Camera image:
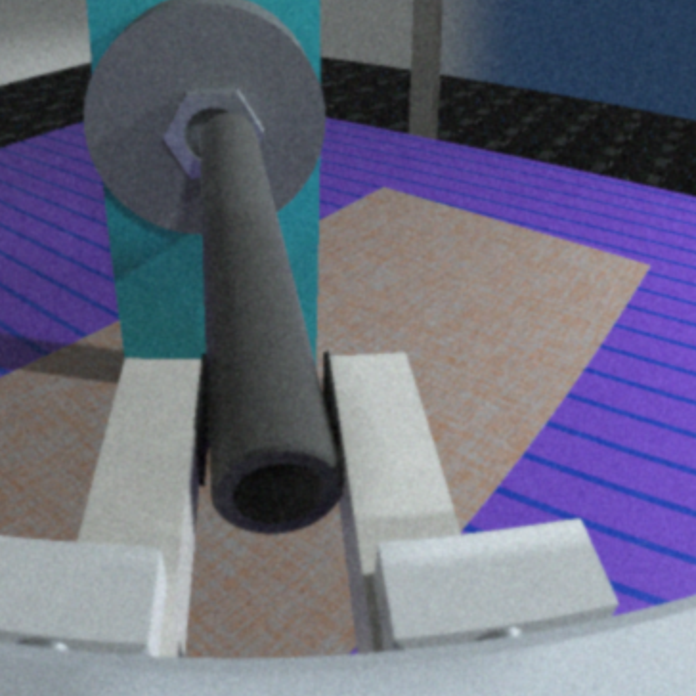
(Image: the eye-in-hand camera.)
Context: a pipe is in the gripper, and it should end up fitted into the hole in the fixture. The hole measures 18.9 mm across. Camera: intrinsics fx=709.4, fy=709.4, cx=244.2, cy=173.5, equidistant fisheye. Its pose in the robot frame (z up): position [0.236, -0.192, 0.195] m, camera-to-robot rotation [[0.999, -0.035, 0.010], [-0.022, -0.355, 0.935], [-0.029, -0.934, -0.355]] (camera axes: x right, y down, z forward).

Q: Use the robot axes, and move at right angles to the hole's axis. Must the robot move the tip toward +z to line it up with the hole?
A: No
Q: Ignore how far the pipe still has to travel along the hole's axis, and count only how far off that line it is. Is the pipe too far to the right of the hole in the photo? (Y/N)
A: Y
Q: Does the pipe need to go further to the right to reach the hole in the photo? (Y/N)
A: N
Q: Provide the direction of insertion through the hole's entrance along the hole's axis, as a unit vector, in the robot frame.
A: [0.00, 1.00, 0.00]
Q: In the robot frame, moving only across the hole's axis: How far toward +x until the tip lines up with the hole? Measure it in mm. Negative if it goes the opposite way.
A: -4.8
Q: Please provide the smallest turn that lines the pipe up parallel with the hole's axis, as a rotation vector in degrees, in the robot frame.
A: [-1, 0, -3]
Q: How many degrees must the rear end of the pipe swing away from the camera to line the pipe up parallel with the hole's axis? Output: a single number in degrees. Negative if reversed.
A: 0
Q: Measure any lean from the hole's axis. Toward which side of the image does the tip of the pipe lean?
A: Left
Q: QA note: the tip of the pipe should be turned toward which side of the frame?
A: Right
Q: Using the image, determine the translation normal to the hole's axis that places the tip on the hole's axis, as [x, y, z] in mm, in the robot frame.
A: [-4.8, 0.0, -3.0]
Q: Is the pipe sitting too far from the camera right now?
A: No
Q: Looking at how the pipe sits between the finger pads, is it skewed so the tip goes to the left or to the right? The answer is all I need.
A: Left
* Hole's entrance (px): [213, 136]
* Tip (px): [228, 139]
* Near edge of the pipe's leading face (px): [229, 112]
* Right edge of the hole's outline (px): [243, 137]
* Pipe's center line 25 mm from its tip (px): [232, 169]
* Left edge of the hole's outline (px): [184, 135]
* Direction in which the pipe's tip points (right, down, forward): [-0.07, -0.36, 0.93]
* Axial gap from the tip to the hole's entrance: 13.4 mm
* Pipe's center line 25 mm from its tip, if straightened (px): [228, 169]
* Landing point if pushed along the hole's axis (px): [228, 126]
